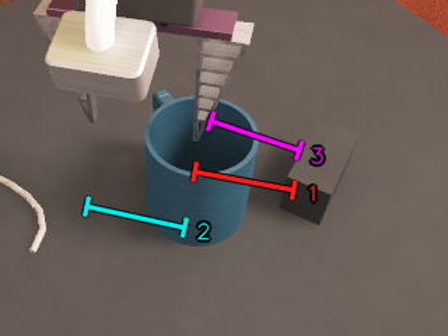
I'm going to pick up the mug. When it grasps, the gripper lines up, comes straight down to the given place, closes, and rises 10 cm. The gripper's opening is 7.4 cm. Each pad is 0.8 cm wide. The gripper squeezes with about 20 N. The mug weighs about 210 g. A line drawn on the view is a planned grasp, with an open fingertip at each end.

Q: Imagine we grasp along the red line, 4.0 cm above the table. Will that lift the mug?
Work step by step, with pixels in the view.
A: Open fingertips: (194, 171) and (293, 190)
Way in: clear.
The fingers overlap it by 4.3 cm from their tips.
Width at the pads: 0.3 cm
Once gripped, the pads press on it head-on.
Weight: about 210 g
Center of mass: (193, 171), 4.3 cm horizontally from the middle of where it's gripped
The pads can hold that.
Answer: Yes
